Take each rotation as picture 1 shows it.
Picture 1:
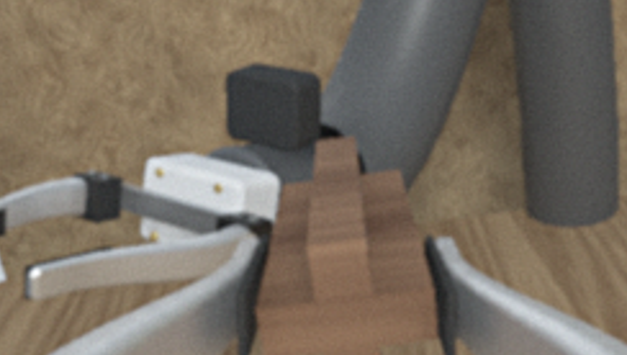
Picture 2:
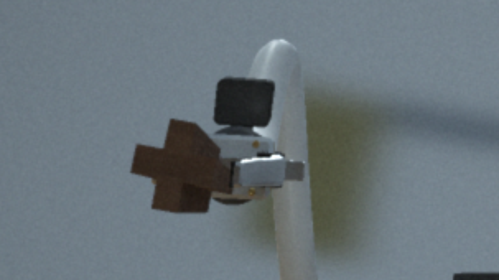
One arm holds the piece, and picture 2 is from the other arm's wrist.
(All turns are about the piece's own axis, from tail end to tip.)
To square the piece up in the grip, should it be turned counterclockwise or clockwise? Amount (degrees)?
7° clockwise
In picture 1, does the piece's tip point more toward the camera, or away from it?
Away
